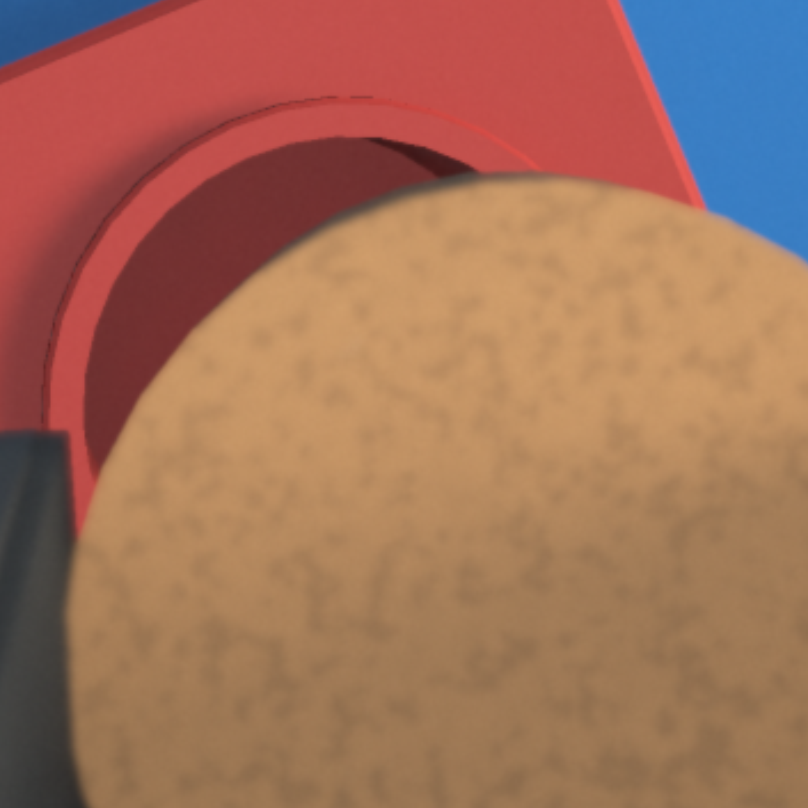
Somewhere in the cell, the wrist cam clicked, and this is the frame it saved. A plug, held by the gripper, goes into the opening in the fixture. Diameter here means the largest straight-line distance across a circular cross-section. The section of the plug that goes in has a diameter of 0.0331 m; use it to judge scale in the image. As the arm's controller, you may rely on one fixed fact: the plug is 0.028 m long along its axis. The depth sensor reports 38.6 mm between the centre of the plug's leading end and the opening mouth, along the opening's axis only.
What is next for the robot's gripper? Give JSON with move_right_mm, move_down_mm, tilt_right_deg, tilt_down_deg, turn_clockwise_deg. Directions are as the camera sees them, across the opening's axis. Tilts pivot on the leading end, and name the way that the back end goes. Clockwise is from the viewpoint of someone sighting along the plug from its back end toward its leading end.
{"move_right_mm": -1.9, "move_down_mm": 0.7, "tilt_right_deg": 7, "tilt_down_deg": -4, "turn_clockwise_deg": 0}
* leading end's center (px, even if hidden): (494, 484)
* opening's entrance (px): (350, 401)
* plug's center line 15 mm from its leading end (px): (515, 563)
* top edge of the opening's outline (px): (350, 136)
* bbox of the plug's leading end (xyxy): [207, 198, 779, 770]
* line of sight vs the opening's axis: 10 degrees
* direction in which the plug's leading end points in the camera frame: [-0.02, -0.01, 1.00]
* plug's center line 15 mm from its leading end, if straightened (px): (560, 539)
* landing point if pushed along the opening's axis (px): (379, 390)
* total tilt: 8 degrees
